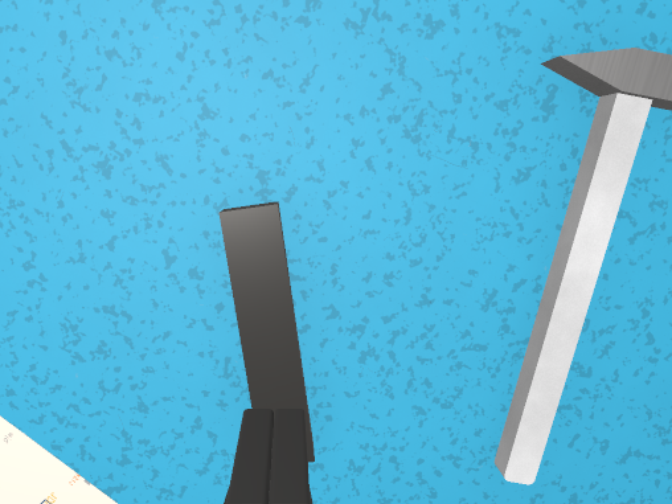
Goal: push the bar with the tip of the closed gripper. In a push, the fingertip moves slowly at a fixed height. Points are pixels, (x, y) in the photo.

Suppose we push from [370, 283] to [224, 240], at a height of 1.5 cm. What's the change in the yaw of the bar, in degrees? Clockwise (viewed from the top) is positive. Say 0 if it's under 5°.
-25
